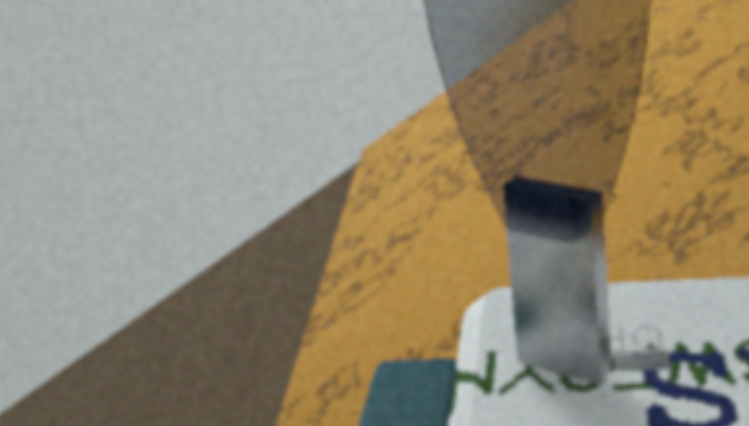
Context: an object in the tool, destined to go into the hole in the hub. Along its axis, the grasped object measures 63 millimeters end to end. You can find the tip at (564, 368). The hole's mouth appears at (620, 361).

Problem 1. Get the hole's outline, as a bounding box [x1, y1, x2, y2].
[571, 351, 669, 371]

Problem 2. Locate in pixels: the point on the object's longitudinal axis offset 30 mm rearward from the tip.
(541, 32)

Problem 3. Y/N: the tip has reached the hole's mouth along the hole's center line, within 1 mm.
yes

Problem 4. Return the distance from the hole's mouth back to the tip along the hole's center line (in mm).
0.4 mm

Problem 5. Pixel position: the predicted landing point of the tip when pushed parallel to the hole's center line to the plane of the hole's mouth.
(564, 371)

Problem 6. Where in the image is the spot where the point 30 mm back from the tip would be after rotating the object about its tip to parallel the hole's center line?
(548, 40)

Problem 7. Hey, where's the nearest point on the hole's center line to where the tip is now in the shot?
(619, 357)

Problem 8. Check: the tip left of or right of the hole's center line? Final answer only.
left

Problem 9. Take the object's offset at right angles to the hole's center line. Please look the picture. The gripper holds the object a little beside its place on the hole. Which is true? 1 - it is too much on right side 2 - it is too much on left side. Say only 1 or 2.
2

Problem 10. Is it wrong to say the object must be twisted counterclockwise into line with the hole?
No

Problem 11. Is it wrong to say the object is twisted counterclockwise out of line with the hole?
Yes

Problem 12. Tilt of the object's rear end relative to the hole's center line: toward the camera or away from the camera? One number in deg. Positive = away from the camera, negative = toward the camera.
4

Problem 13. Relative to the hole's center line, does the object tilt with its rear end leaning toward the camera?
no

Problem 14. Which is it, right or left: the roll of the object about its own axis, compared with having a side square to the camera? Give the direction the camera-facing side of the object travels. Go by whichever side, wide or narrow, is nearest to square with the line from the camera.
left

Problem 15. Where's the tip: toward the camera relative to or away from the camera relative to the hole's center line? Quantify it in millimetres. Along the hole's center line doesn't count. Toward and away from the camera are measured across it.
toward, 1.1 mm

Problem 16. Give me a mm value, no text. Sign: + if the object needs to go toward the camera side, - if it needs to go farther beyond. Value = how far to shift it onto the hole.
-1.1

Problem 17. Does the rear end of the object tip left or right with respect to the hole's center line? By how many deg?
left, 1 degree

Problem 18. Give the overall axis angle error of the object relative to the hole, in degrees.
4 degrees
